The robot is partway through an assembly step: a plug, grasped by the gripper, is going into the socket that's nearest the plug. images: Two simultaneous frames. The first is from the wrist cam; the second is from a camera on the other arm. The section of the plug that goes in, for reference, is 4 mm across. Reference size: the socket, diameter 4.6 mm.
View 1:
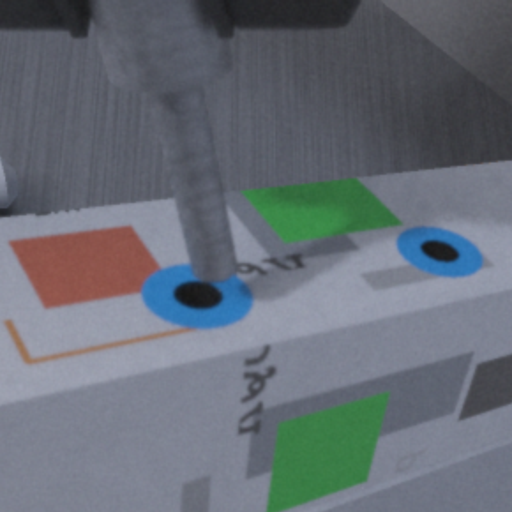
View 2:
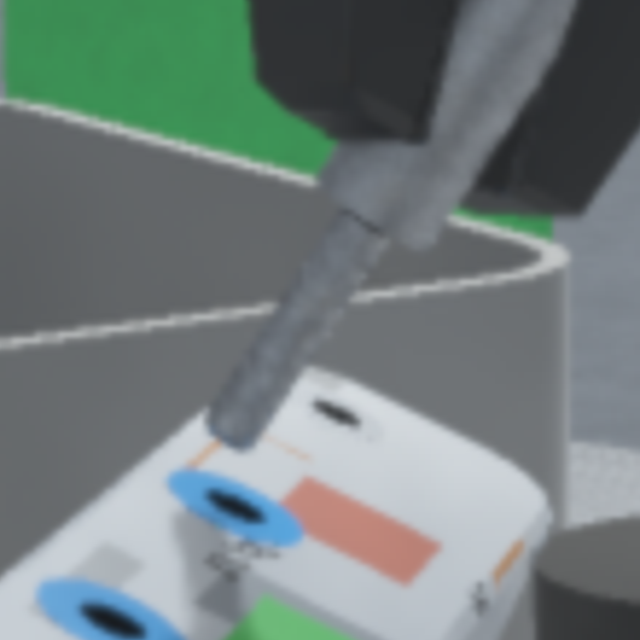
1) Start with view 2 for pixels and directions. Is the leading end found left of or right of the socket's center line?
left
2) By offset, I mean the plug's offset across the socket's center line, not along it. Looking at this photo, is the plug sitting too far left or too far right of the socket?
It's sitting too far left.
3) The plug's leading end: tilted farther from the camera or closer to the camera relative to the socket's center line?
closer
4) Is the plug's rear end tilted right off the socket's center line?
yes
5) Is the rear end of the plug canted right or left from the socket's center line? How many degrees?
right, 9°
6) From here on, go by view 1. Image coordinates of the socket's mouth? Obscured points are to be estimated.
(198, 295)
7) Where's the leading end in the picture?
(216, 274)
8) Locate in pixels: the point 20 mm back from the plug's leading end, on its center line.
(165, 40)
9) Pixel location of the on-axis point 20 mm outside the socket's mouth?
(207, 85)
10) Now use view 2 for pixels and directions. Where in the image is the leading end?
(223, 440)
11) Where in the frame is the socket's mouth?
(235, 507)
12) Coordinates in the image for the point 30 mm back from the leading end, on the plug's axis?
(467, 66)
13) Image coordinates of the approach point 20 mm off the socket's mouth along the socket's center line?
(352, 243)
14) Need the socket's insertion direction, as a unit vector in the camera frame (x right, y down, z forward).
[-0.39, 0.91, 0.15]
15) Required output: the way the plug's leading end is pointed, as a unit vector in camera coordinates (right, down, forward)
[-0.55, 0.84, -0.01]
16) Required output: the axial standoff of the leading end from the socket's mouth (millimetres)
4 mm
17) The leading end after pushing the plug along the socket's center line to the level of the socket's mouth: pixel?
(200, 492)
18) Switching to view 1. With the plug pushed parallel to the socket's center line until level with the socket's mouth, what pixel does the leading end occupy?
(214, 310)
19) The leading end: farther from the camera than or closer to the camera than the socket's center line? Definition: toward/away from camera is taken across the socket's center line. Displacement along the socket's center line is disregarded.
closer
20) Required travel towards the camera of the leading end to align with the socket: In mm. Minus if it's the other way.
-2
